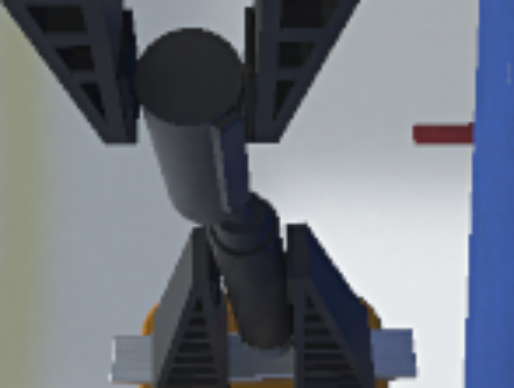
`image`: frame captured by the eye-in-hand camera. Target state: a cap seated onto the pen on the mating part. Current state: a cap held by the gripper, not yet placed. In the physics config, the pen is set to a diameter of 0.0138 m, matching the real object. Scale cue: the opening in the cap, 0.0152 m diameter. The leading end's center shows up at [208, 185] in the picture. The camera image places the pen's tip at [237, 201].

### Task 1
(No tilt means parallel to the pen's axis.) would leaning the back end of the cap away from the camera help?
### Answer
yes

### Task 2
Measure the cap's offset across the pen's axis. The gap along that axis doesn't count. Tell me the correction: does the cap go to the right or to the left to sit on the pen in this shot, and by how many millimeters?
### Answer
To the right, 5.6 millimeters

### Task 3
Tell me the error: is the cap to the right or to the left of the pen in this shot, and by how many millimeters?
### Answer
To the left, 5.6 millimeters

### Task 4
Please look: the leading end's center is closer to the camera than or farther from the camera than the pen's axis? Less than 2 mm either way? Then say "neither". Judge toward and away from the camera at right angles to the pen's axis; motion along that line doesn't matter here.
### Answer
Farther

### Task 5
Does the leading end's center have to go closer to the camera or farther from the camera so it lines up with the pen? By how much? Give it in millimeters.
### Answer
3.3 mm closer

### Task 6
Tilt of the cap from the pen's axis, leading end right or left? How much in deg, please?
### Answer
2 degrees left

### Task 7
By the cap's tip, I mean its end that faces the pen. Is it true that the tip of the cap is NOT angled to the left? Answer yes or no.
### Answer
no

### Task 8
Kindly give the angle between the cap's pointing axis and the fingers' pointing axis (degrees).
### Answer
14

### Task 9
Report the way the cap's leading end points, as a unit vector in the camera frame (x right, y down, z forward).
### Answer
[0.09, 0.39, 0.92]

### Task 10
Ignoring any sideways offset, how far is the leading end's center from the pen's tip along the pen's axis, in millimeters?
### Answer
5.0 mm

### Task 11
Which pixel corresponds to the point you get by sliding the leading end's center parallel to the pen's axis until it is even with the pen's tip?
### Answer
[211, 195]

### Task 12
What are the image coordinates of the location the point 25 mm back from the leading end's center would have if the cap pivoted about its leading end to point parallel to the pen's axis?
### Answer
[192, 130]
